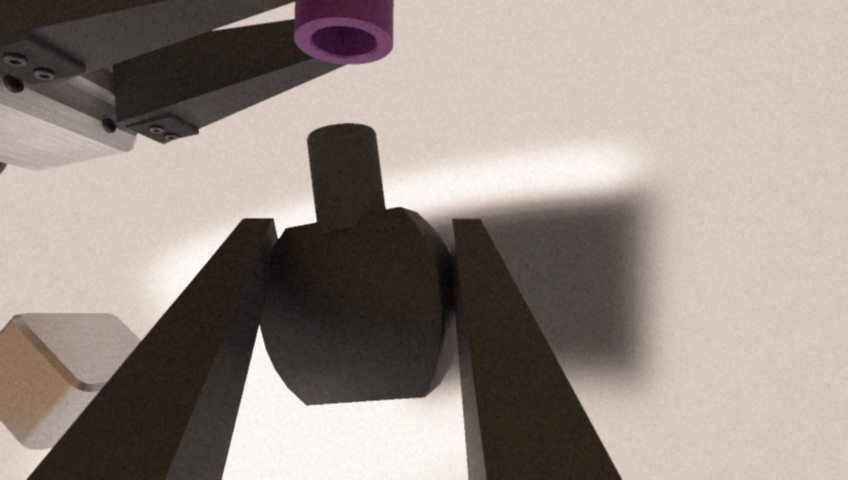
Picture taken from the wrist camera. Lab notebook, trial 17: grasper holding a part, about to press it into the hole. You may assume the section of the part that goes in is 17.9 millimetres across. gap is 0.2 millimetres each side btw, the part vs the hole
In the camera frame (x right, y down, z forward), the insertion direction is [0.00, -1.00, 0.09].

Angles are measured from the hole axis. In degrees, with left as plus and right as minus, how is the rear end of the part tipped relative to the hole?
-8°
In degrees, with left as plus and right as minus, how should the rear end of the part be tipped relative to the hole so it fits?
+8°
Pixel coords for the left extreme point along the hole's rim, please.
[311, 40]
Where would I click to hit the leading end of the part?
[341, 134]
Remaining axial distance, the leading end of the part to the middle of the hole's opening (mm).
29.4 mm
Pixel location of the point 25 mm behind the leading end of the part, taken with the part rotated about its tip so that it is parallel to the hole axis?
[340, 230]
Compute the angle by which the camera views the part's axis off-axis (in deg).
72°
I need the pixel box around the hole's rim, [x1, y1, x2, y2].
[311, 26, 376, 57]
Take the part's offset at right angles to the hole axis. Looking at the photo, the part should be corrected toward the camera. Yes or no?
No
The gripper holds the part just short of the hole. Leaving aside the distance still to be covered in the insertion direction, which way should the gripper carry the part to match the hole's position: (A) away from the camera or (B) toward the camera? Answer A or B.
A
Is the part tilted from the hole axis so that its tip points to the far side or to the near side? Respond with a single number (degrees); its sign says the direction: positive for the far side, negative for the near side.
1
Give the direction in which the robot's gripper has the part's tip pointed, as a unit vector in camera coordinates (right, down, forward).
[-0.14, -0.99, 0.09]
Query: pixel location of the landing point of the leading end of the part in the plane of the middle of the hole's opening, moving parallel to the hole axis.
[342, 25]
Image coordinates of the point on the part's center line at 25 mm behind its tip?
[353, 229]
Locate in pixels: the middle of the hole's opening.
[344, 43]
